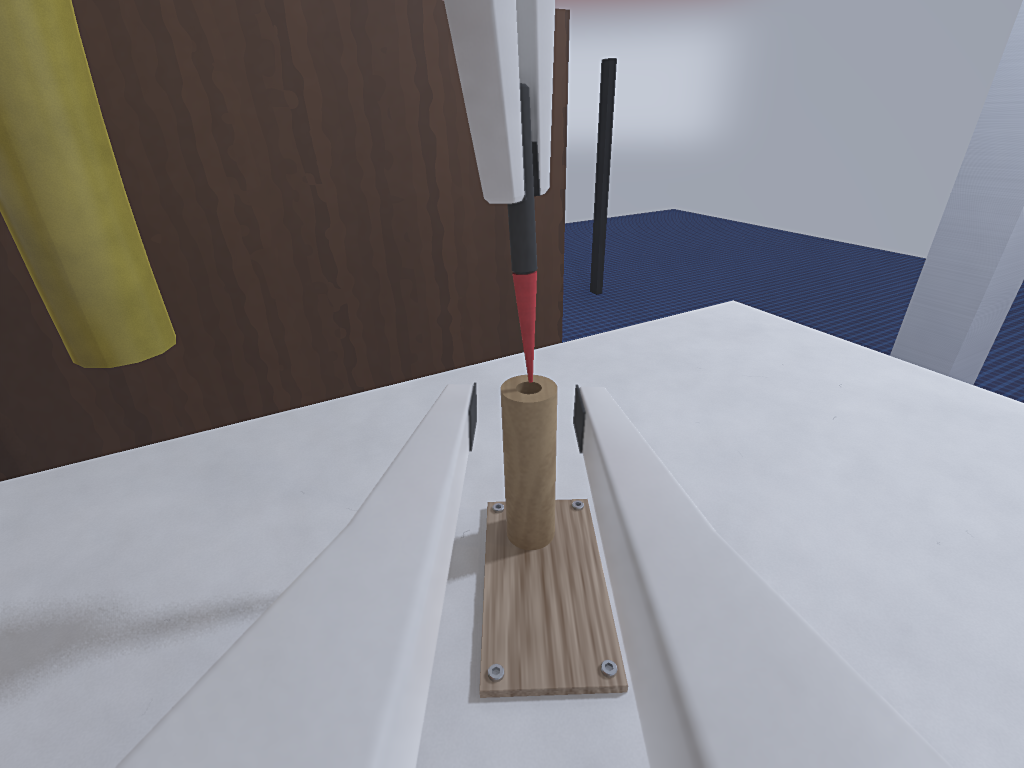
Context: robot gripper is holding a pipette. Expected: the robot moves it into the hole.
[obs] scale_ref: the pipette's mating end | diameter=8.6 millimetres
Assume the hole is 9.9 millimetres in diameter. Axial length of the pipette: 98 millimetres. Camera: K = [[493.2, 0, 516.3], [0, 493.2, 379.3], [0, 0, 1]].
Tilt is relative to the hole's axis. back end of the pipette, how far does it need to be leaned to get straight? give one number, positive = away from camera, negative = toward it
-4°

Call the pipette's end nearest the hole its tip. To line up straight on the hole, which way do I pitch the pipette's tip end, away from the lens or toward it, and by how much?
Away from the lens, 4°

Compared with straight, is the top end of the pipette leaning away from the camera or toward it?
Away

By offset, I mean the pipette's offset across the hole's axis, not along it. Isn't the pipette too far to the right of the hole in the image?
Yes

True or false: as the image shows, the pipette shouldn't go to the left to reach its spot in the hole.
False

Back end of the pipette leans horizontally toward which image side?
Left
